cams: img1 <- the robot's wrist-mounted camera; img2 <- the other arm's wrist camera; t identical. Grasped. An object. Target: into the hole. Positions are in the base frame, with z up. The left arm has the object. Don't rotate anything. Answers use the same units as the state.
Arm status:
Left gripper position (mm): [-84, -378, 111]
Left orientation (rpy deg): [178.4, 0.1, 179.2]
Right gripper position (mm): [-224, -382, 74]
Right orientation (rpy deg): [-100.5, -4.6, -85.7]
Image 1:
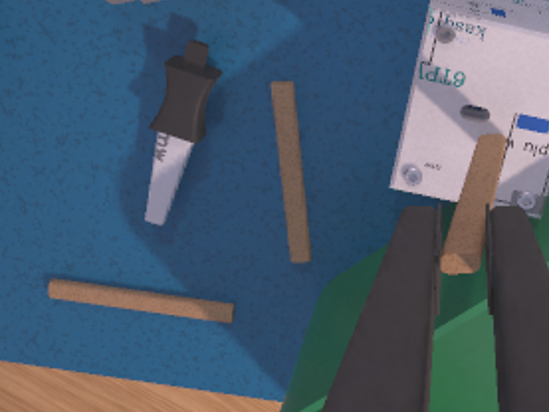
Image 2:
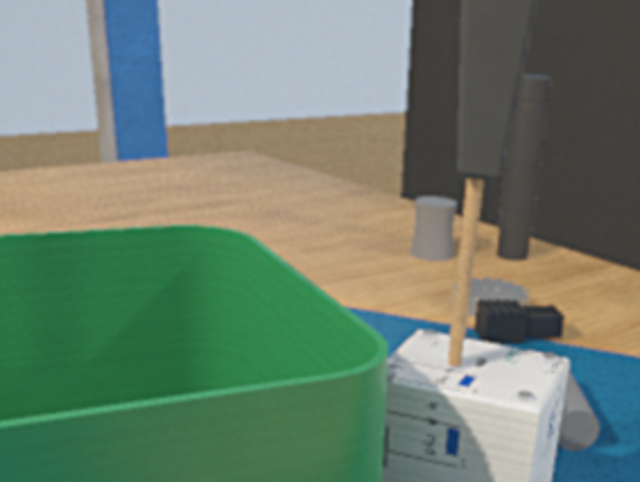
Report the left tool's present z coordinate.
111

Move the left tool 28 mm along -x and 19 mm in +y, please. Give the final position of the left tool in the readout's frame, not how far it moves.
[-112, -359, 111]

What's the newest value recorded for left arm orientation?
[178.4, 0.1, 179.2]
